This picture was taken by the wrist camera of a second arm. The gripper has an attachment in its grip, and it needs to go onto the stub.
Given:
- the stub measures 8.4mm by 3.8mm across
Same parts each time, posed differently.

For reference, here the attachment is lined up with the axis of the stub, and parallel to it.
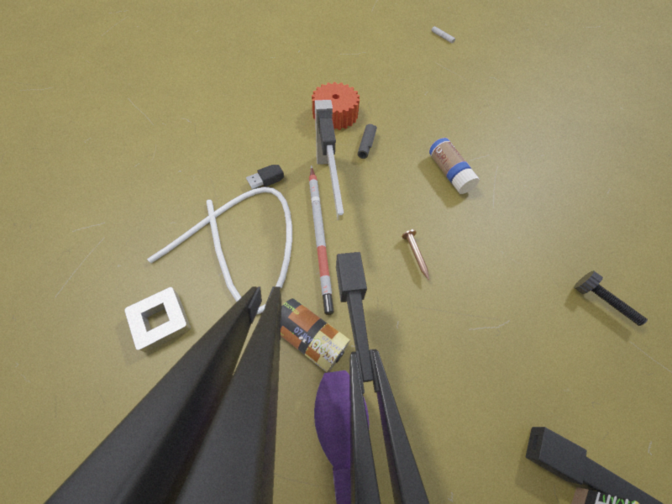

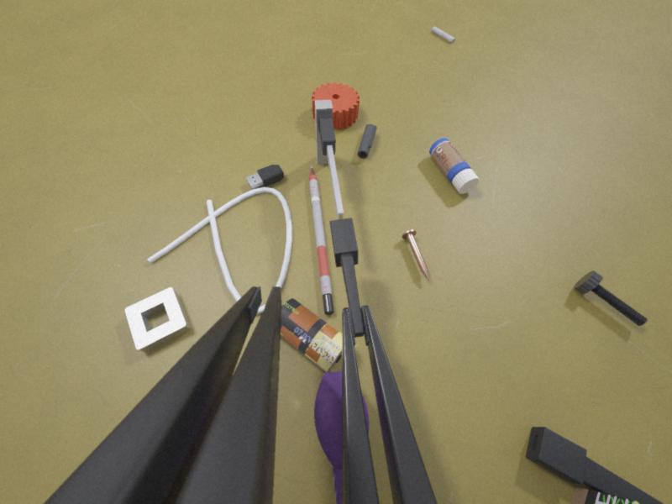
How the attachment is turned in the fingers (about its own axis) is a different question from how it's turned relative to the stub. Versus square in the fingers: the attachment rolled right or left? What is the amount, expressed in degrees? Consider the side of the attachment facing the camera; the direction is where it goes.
Left, 5.5°
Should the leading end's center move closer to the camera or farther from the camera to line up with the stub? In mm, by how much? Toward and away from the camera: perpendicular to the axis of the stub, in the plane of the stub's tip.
Farther, 1.9 mm
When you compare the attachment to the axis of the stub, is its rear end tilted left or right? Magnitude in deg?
0.0°
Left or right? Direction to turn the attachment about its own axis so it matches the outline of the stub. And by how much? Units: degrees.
Right, 5.5°
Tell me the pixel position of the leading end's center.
(341, 227)
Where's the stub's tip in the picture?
(340, 217)

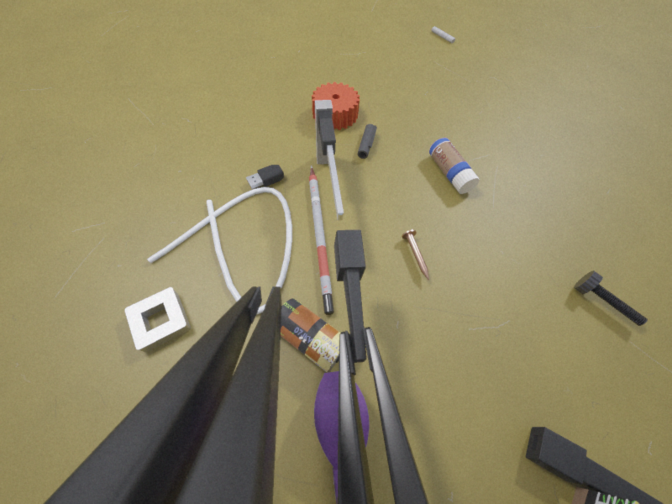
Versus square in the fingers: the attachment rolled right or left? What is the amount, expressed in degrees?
Right, 16.8°
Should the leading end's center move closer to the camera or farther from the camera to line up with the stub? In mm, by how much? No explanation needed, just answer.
Farther, 12.6 mm
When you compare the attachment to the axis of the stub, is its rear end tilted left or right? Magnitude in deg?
Left, 3.1°
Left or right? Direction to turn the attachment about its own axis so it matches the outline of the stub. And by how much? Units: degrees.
Left, 3.0°
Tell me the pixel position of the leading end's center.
(347, 238)
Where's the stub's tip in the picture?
(340, 217)

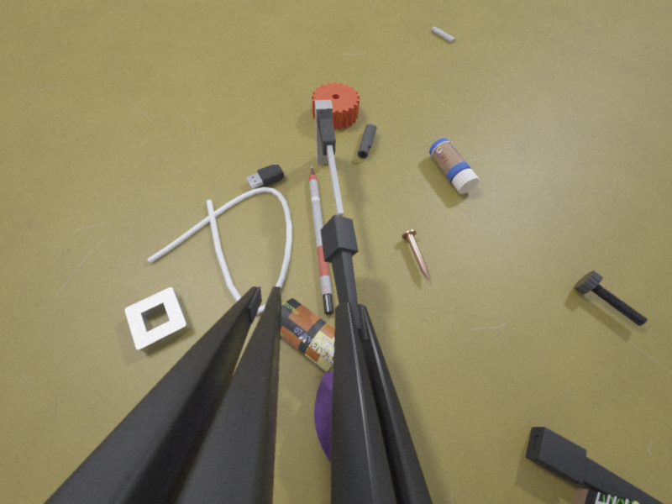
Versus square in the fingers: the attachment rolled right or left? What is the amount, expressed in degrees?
Left, 12.6°
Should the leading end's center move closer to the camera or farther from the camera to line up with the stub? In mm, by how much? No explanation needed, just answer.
Farther, 2.1 mm
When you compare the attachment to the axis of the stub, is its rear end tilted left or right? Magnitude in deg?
Right, 0.1°
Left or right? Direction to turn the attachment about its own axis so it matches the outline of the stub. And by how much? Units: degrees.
Left, 29.4°
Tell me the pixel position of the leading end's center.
(336, 224)
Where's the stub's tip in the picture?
(340, 217)

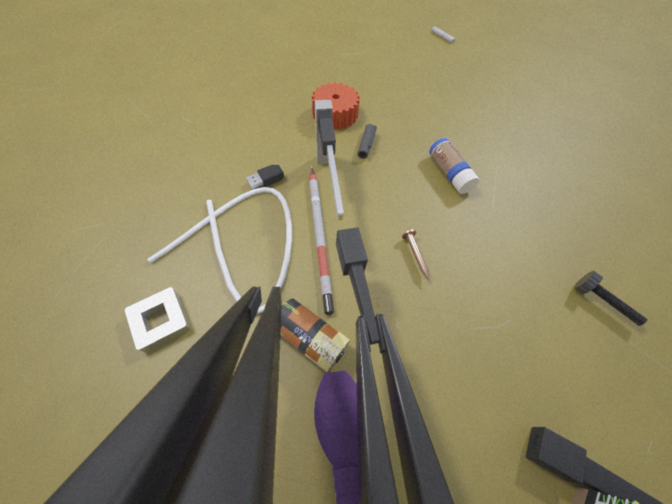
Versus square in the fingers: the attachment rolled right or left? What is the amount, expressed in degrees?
Left, 2.2°
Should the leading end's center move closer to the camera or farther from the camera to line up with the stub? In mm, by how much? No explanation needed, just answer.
Closer, 4.1 mm
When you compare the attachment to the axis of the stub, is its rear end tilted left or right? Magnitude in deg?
Right, 4.4°
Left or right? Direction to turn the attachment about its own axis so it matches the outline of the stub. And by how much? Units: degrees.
Left, 0.8°
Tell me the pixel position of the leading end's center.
(346, 236)
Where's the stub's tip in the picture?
(340, 217)

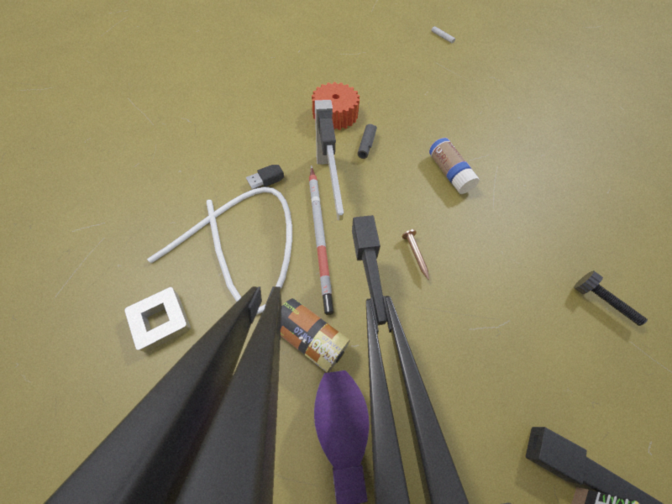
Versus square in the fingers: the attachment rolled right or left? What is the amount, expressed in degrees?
Right, 5.4°
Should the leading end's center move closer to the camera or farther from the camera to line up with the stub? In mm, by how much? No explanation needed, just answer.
Closer, 11.7 mm
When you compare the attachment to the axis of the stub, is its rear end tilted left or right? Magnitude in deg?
Left, 0.2°
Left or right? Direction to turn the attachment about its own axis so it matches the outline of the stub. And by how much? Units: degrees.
Right, 2.2°
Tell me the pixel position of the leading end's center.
(362, 223)
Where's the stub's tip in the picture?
(340, 217)

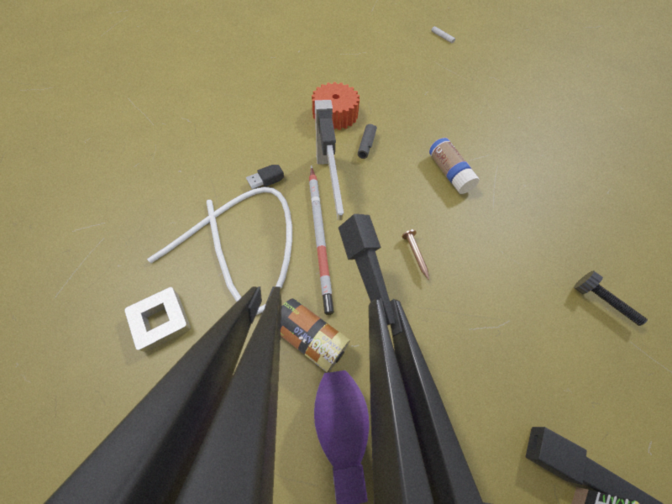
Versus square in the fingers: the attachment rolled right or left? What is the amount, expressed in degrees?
Right, 8.8°
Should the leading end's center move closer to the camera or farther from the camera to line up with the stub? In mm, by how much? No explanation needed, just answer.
Closer, 1.6 mm
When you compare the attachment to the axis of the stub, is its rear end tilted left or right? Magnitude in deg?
Right, 7.3°
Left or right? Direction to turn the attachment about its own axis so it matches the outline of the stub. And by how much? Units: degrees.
Left, 31.3°
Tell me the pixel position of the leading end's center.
(353, 221)
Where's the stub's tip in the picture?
(340, 217)

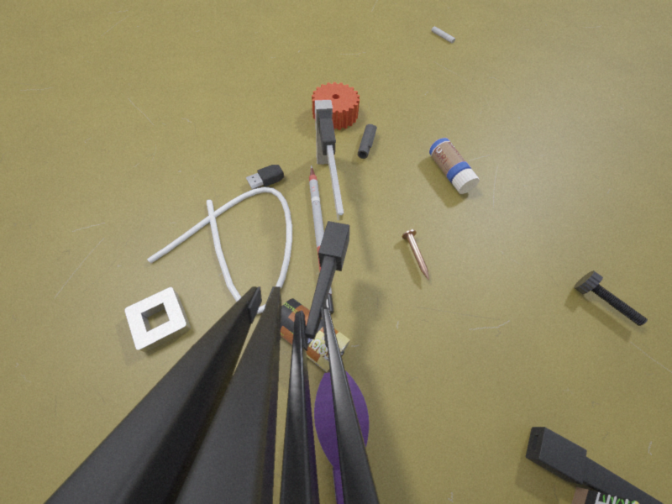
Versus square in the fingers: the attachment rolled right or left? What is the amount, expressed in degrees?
Right, 3.6°
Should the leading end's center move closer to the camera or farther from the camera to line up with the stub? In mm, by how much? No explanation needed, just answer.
Farther, 0.9 mm
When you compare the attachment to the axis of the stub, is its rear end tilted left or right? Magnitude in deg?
Left, 20.3°
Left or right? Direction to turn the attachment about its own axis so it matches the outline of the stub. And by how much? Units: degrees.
Right, 3.6°
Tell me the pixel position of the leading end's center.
(338, 230)
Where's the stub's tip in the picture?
(340, 217)
